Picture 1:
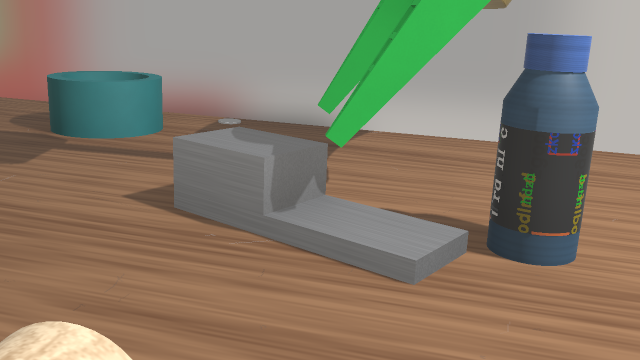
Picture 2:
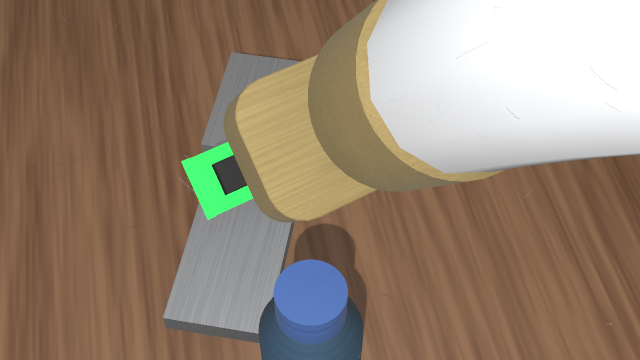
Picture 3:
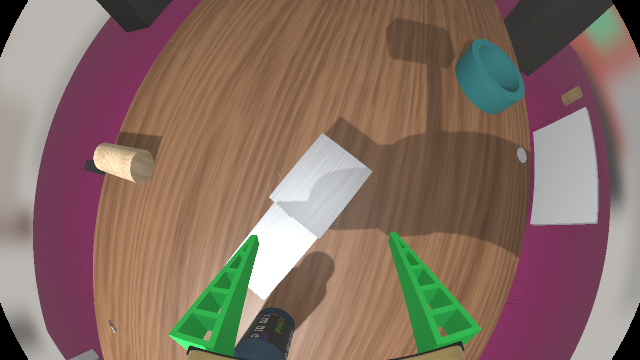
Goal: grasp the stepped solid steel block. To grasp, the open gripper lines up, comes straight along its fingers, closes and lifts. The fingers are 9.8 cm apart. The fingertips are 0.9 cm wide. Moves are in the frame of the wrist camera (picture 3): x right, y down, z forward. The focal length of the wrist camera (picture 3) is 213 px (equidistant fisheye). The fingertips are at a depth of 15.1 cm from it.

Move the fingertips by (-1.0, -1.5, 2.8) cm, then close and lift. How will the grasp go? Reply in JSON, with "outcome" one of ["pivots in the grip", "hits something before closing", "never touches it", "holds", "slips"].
{"outcome": "slips"}
